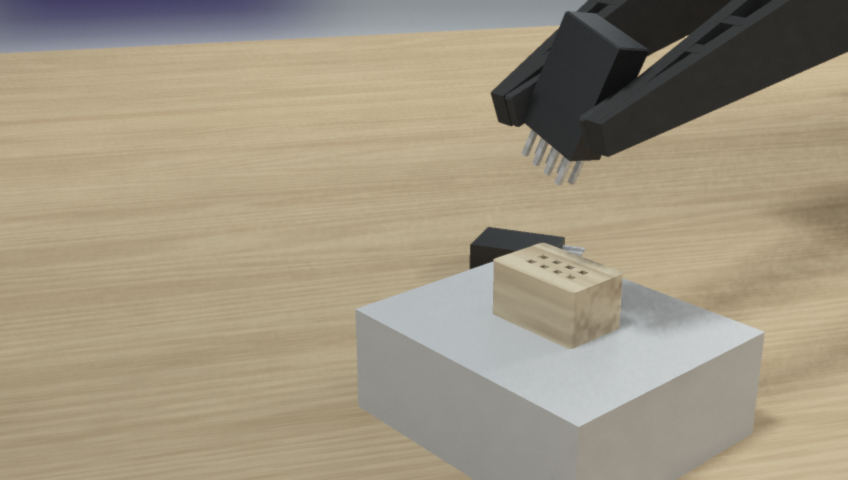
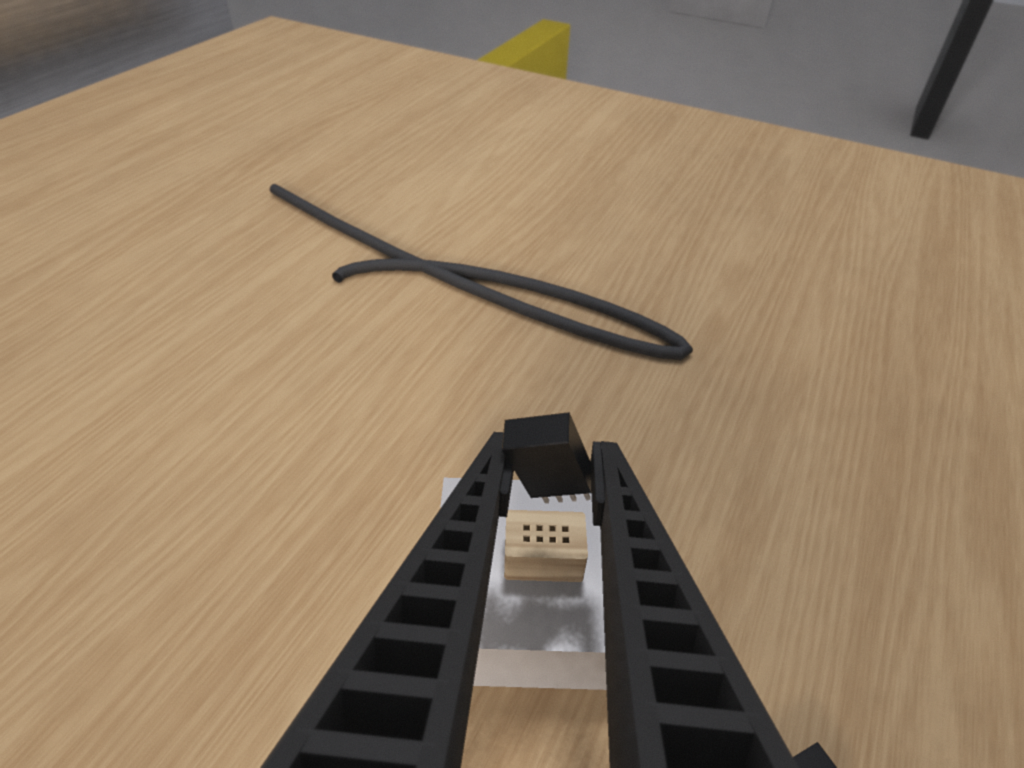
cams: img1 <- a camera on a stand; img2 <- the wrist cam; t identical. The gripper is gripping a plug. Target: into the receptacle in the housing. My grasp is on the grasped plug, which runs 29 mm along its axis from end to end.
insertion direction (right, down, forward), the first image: [0.00, 0.93, 0.36]
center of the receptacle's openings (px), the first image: (557, 266)
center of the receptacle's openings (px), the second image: (546, 533)
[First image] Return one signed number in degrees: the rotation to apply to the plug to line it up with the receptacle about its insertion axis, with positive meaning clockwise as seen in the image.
-4
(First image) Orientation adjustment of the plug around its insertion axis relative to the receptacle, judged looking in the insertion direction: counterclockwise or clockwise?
counterclockwise
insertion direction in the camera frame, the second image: [-0.03, 0.72, 0.69]
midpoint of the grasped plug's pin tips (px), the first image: (547, 168)
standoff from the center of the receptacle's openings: 18.9 mm
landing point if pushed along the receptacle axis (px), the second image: (561, 536)
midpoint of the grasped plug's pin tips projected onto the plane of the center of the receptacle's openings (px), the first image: (544, 259)
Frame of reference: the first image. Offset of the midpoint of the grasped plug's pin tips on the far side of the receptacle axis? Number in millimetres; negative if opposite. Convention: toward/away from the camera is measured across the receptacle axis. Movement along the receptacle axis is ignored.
3.4
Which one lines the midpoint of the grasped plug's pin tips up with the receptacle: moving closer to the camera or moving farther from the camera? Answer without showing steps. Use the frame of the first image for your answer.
closer
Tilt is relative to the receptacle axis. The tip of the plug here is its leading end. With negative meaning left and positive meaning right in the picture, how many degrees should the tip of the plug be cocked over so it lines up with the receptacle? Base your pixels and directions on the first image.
19°
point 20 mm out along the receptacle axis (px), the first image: (561, 169)
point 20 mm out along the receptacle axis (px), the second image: (551, 488)
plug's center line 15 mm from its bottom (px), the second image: (552, 463)
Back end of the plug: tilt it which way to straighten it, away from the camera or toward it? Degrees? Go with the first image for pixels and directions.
Away from the camera, 7°
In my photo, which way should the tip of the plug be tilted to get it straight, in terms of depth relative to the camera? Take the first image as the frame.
Toward the camera
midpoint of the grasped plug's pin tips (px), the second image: (567, 493)
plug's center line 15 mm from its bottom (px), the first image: (577, 100)
